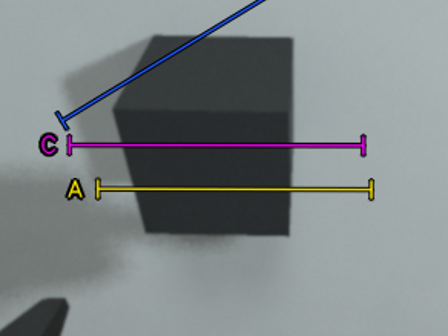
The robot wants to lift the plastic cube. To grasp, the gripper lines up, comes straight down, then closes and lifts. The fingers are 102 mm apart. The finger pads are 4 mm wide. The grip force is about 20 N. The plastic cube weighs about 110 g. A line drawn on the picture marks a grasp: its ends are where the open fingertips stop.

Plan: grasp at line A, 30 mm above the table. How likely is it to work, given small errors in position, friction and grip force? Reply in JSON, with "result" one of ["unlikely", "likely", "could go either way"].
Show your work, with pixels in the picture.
Open fingertips: [97, 188] and [371, 189]
Way in: clear.
The fingers overlap it by 20 mm from their tips.
Width at the pads: 49 mm
Once gripped, the pads press on it head-on.
Weight: about 110 g
Center of mass: [220, 134], 21 mm horizontally from the middle of where it's gripped
The pads can hold that.
Answer: {"result": "likely"}
